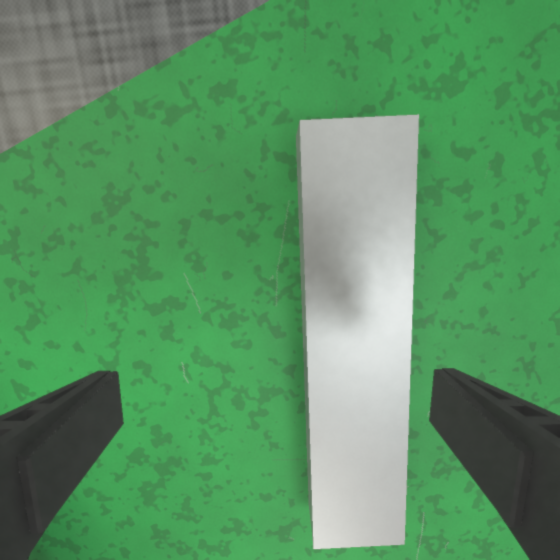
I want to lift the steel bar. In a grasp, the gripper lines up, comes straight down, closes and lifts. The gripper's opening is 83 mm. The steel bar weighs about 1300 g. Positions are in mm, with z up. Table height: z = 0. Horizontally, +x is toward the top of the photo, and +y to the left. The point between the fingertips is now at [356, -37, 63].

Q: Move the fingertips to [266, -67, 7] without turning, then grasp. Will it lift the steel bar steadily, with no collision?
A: No

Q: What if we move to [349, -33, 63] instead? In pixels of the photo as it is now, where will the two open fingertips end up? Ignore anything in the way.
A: [110, 422] and [414, 419]
